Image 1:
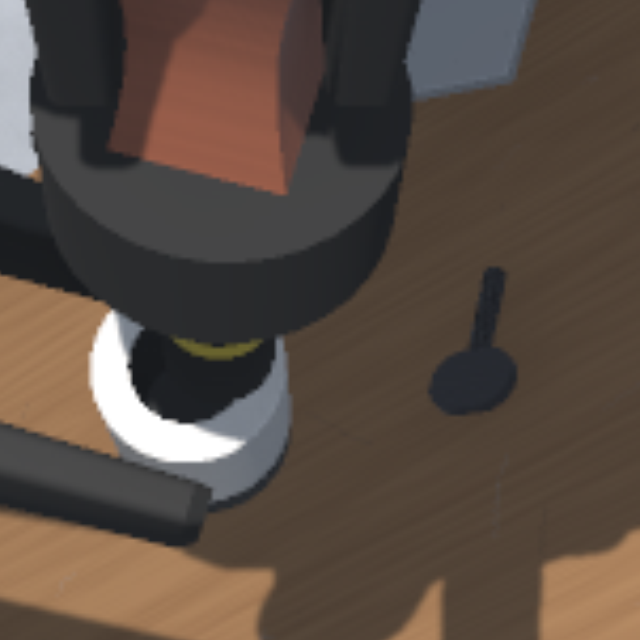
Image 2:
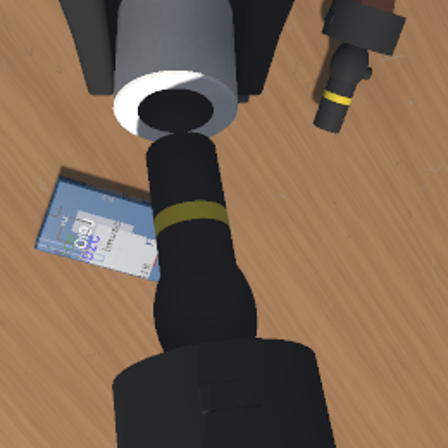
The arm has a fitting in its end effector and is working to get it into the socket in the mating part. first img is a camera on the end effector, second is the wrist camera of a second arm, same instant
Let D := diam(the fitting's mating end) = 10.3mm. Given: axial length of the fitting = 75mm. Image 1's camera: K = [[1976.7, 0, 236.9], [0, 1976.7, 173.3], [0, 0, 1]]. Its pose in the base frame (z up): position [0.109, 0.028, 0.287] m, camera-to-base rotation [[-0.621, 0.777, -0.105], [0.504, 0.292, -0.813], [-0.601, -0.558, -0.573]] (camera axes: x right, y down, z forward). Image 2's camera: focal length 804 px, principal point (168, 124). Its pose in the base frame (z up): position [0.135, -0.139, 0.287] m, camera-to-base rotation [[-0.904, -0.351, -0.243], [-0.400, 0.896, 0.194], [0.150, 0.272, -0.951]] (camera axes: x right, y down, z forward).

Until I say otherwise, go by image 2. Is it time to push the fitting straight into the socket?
Not yet. Tilt the fitting's back end 7 degrees left, pivoting on its leading end. Shift the fitting 0.6 mm left and 3.1 mm to the near side. Then push it straight in.
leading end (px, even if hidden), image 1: (218, 352)
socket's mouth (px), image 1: (187, 364)
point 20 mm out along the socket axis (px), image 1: (171, 300)
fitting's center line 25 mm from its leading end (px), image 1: (219, 232)
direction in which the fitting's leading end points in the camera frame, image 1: [-0.01, 0.46, 0.89]
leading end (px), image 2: (180, 149)
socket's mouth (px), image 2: (175, 111)
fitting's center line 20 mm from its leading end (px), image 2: (199, 277)
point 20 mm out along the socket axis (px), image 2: (176, 234)
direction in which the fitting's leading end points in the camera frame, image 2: [-0.12, -0.83, 0.54]
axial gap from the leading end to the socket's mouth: 4.8 mm
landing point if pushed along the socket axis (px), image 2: (180, 123)
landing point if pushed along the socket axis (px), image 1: (221, 366)
